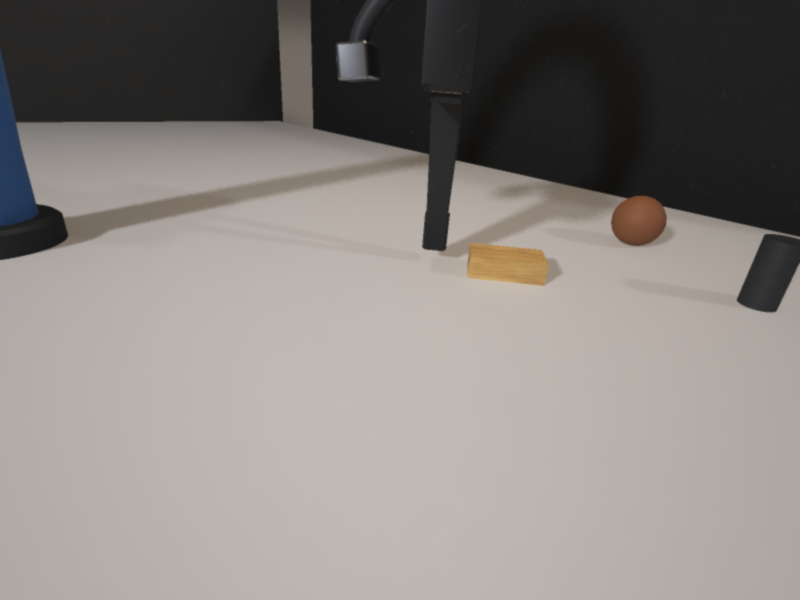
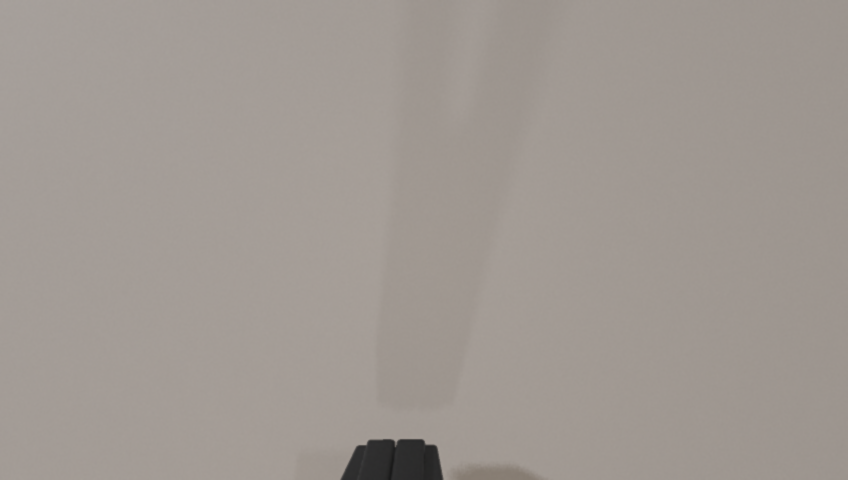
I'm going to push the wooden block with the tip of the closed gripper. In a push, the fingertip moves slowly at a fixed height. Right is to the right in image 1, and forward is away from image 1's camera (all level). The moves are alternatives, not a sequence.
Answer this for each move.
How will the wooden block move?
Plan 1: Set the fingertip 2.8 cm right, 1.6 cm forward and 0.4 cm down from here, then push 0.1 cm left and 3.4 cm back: It slides, and turns counterclockwise by about 35° (seen from above).
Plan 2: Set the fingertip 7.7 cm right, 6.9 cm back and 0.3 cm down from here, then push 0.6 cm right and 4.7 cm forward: It slides, and turns counterclockwise by about 40° (seen from above).
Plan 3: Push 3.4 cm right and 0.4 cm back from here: It slides, and turns clockwise by about 10° (seen from above).
